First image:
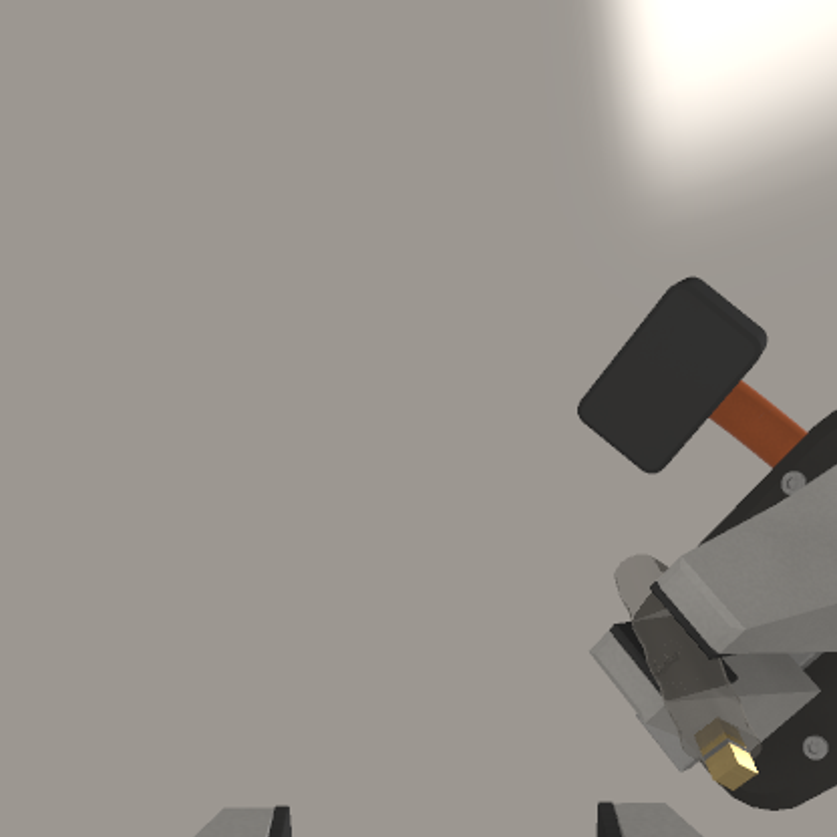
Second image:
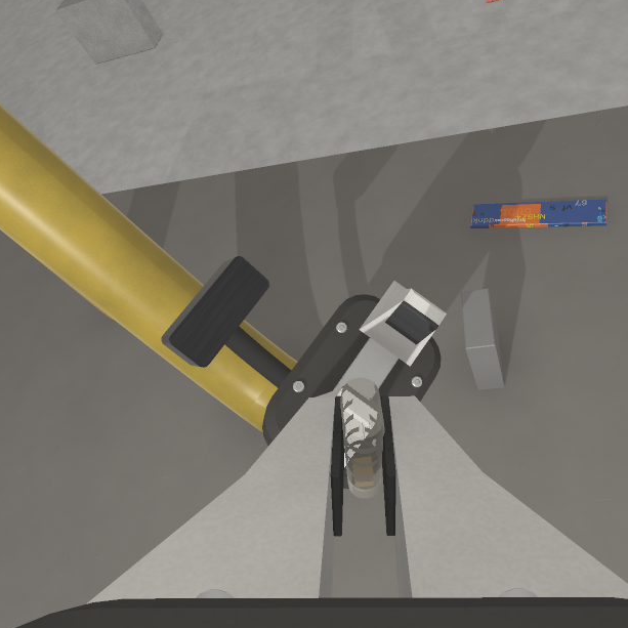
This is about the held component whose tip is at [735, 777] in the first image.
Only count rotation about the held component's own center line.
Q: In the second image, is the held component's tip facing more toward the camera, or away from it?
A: Away

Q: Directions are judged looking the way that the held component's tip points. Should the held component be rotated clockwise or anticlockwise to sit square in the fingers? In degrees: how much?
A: 6° clockwise
